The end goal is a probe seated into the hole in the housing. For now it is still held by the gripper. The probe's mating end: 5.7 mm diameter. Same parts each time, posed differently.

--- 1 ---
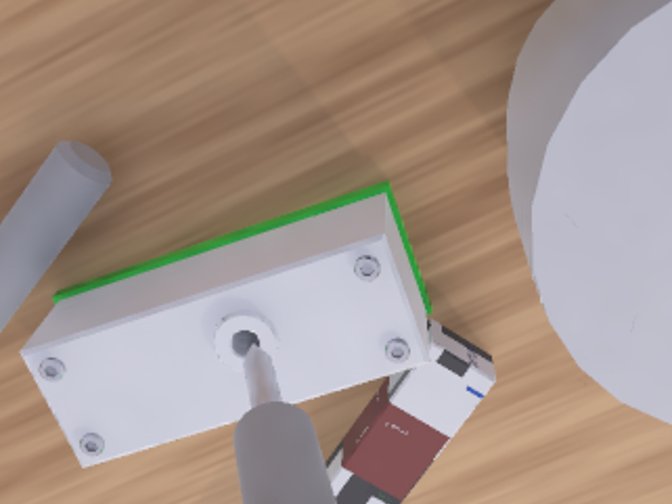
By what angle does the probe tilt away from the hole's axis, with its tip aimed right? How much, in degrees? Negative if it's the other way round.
-12

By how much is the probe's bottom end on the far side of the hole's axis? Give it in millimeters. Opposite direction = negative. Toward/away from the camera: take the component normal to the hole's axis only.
-4.0

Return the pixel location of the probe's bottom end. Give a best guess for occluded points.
[253, 345]

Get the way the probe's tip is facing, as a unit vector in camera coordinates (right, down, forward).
[-0.20, -0.46, 0.86]

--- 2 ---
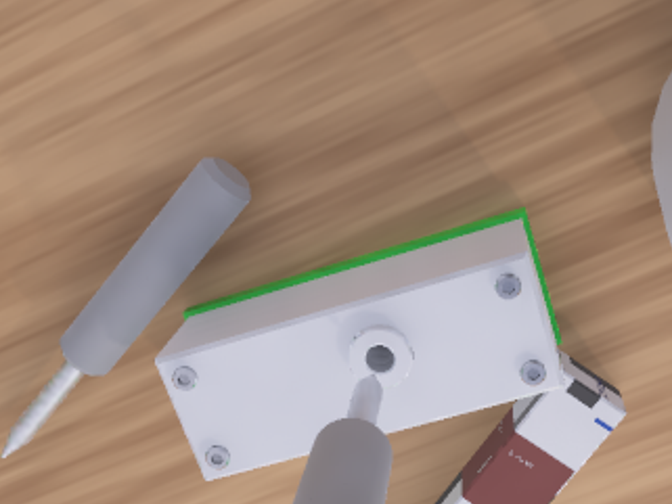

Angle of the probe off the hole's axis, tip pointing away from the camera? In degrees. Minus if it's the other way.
0

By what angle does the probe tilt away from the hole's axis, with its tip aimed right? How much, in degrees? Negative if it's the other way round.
0

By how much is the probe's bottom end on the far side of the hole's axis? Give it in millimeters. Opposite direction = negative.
2.4

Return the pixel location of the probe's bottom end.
[372, 375]

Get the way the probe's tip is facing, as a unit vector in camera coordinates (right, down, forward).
[0.08, -0.39, 0.92]

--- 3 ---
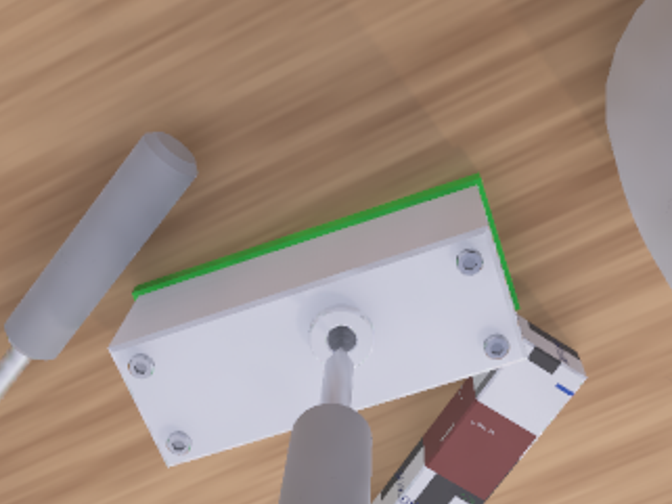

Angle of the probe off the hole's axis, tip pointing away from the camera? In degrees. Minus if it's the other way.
0

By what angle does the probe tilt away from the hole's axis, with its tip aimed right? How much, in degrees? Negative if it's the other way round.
0

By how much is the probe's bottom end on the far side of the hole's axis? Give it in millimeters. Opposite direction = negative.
1.2

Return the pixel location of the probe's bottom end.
[341, 349]

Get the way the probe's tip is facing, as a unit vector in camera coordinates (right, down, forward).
[0.00, -0.46, 0.89]

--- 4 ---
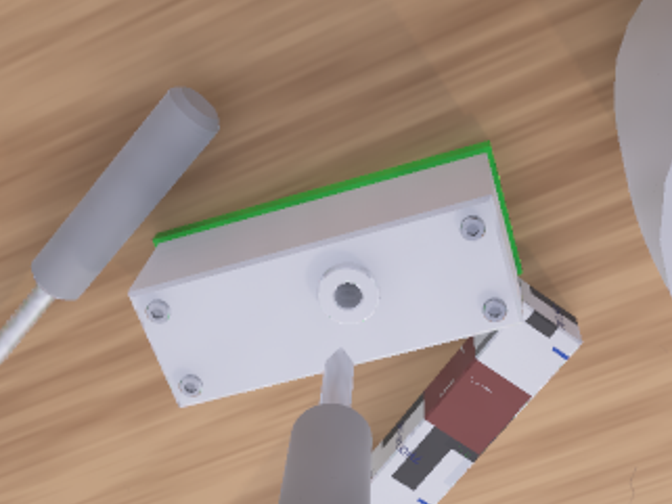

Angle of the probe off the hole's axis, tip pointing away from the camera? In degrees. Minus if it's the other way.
3

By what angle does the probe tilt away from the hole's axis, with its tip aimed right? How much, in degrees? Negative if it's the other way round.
-2

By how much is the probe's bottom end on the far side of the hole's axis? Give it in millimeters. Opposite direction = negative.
4.0

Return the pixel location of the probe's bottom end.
[341, 349]

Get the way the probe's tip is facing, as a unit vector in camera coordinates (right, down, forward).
[0.00, -0.46, 0.89]

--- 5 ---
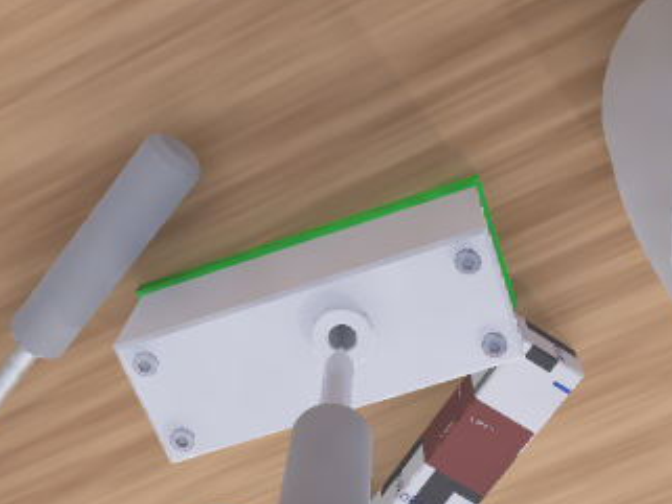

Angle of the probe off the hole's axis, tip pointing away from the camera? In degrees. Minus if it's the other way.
0

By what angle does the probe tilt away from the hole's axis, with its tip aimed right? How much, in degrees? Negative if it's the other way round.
0

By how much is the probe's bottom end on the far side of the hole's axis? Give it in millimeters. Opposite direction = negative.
0.0

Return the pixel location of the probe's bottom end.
[341, 349]

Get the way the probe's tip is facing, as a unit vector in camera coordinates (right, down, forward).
[0.00, -0.46, 0.89]

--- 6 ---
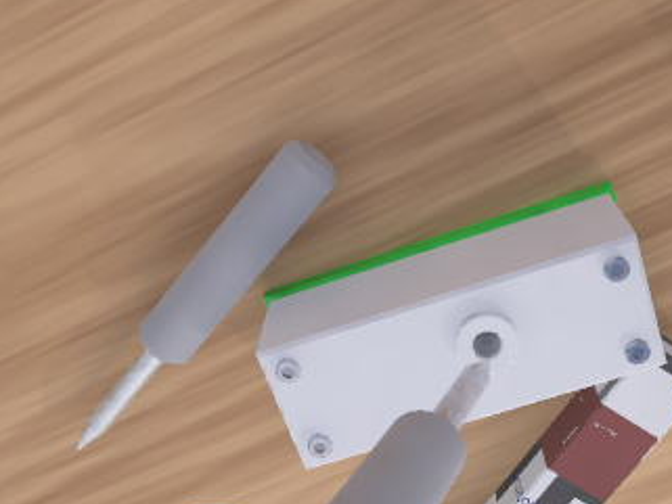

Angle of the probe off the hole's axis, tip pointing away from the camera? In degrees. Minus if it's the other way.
5

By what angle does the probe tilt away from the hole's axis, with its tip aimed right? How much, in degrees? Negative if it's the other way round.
20

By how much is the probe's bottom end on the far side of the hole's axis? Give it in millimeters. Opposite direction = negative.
-1.3

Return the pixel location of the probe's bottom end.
[487, 360]

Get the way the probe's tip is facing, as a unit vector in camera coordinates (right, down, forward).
[0.35, -0.42, 0.84]

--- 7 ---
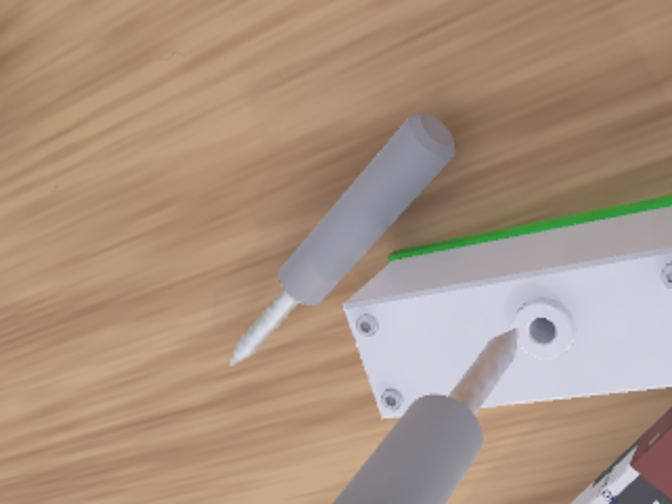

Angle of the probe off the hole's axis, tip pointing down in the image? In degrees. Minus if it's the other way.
-3

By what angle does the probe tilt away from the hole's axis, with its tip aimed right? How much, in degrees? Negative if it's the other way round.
1

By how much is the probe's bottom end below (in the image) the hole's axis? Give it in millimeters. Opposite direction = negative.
-9.3

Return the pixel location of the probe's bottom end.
[516, 329]

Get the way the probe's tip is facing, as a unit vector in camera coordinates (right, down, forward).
[0.41, -0.50, 0.76]

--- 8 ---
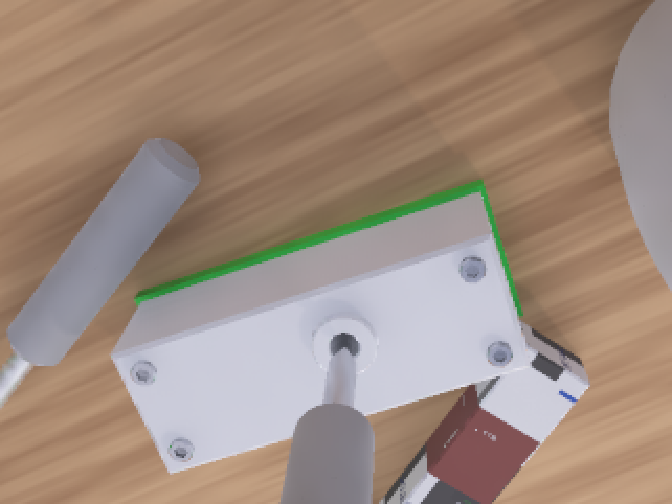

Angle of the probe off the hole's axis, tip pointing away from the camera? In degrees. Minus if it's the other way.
0

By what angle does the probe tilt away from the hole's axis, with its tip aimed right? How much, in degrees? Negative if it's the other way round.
0

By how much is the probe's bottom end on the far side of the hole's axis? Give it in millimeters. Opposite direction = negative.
0.0

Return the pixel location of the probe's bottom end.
[344, 349]

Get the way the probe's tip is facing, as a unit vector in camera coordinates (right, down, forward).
[0.01, -0.46, 0.89]
